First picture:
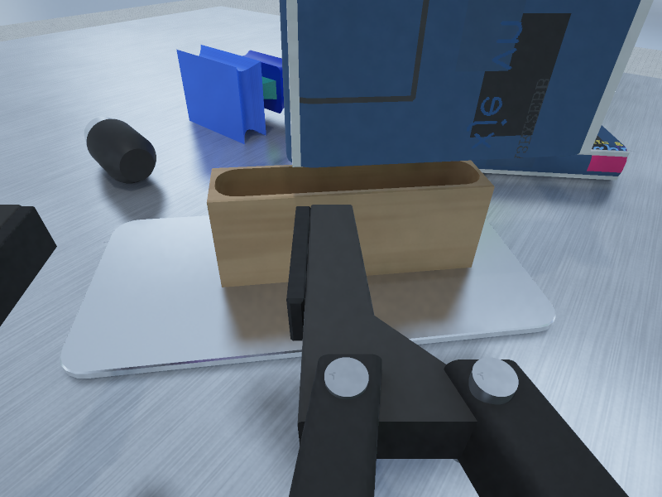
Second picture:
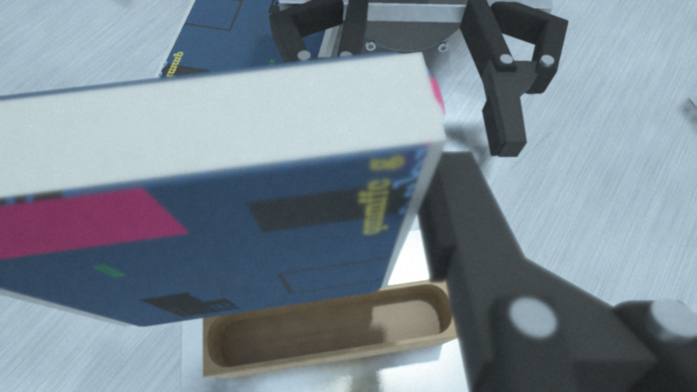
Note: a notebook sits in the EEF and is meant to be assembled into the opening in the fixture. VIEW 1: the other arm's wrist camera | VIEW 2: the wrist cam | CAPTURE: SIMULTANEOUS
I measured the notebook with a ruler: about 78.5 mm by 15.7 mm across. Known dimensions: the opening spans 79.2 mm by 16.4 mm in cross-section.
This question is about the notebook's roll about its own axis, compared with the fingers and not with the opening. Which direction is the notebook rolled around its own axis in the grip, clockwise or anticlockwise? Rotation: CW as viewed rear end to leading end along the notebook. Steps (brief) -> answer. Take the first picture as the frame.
Across its leading end, its midline runs from (286, 154) to (574, 142)
Square in the fingers, that would run from (287, 145) to (585, 151)
So it's rolled about 8° anticlockwise
Final answer: anticlockwise
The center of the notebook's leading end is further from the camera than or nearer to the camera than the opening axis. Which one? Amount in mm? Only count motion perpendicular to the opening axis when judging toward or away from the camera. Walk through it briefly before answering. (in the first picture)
Leading end at (436, 148), opening at (350, 176)
Gap along the axis ≈ 14.0 mm
Pushed straight in, it lands at (428, 195)
Its miss has a component of 10.9 px nearer to the camera
Scale that way ≈ 1.68 px/mm
Offset = 10.9 / 1.68 = 6.5 mm
Final answer: nearer, 6.5 mm
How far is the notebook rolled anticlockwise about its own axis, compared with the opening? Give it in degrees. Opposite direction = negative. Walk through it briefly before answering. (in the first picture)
Across its leading end, its midline runs from (286, 154) to (574, 142)
Matched to the opening, that would run from (286, 154) to (574, 142)
So it's rolled about 0°
Final answer: 0
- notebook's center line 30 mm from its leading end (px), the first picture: (460, 20)
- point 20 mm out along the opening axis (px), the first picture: (354, 110)
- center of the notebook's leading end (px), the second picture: (258, 283)
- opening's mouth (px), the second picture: (331, 323)
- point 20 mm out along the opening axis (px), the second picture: (328, 314)
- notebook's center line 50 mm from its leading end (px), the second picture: (207, 226)
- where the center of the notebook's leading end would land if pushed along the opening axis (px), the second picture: (267, 292)
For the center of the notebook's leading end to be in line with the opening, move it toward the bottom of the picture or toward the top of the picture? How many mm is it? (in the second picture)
down, 10.1 mm
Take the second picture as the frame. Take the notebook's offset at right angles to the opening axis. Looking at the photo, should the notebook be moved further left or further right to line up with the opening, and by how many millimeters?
Further right, 21.5 mm
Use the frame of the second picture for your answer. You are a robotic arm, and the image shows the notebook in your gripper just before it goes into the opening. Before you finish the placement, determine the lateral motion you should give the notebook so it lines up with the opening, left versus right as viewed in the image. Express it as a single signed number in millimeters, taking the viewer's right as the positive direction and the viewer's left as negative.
+21.5 mm
